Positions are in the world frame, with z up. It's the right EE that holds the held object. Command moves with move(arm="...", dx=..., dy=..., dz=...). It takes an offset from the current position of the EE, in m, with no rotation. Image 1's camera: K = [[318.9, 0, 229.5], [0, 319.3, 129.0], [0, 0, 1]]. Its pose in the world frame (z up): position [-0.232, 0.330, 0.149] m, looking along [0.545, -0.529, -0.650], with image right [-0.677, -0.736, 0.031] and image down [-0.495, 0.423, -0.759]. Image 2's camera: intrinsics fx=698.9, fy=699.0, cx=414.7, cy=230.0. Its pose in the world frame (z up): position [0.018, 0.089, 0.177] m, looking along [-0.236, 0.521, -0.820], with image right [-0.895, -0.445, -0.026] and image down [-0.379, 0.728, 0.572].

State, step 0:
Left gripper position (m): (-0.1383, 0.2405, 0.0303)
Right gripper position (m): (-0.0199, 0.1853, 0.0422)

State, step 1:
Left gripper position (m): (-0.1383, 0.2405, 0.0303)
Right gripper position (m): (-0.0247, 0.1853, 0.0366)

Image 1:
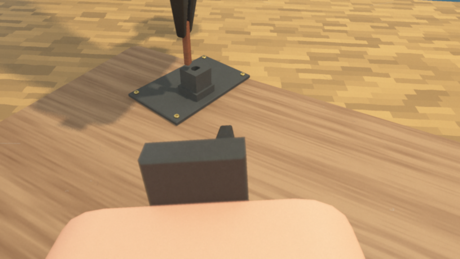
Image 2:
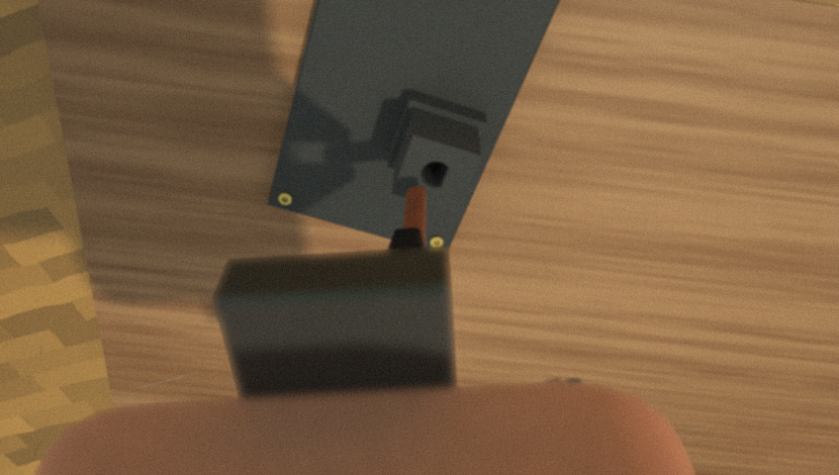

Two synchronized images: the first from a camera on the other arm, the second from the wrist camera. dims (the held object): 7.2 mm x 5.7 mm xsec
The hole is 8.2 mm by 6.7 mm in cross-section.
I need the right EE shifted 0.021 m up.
move(arm="right", dx=0.0000, dy=0.0000, dz=0.0210)

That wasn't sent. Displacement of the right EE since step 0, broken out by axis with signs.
(-0.0048, 0.0000, -0.0056)
